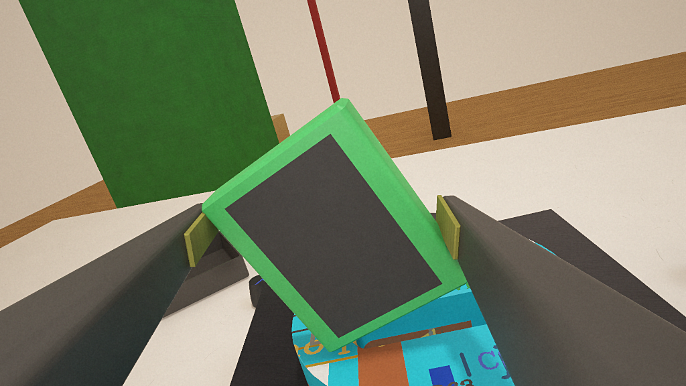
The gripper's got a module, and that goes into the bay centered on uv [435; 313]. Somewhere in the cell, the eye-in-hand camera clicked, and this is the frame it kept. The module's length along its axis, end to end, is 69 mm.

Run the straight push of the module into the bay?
Not yet. Swing the module's top 22° to the right, pivoting on its lower end. Turn it 6° anticlockwise, as seen from its top. Shift the module 13.3 mm to the right and 7.7 mm away from the viewer. Then slide it straight in.
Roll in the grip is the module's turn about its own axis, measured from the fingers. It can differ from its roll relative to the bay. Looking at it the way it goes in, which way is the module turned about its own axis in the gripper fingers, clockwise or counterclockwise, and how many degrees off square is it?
6° clockwise
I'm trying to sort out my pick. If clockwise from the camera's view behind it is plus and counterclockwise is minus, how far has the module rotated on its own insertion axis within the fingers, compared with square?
6°
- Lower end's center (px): (396, 307)
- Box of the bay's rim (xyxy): [354, 281, 529, 348]
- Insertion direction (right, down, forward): [0.25, 0.91, 0.33]
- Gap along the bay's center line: 11.5 mm
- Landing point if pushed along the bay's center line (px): (402, 334)
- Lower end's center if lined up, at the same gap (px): (429, 288)
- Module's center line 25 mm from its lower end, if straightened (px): (380, 245)
